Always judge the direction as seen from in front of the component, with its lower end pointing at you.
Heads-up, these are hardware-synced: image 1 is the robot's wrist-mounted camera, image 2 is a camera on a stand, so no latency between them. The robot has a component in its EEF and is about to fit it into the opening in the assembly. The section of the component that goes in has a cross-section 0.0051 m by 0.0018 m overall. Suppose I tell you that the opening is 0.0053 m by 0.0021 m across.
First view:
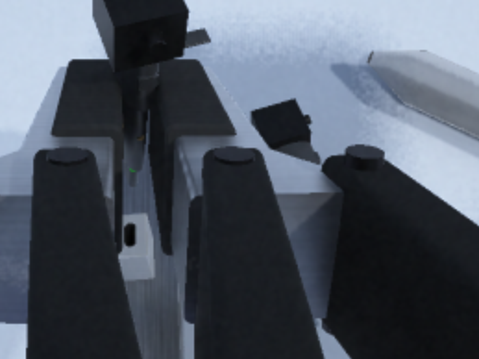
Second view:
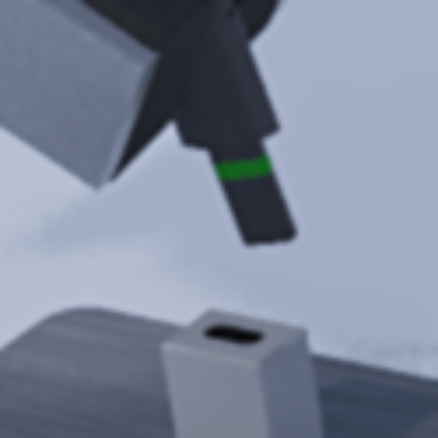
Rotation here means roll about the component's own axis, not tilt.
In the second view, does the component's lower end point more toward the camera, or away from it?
away

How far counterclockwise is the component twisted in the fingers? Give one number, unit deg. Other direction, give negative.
-17
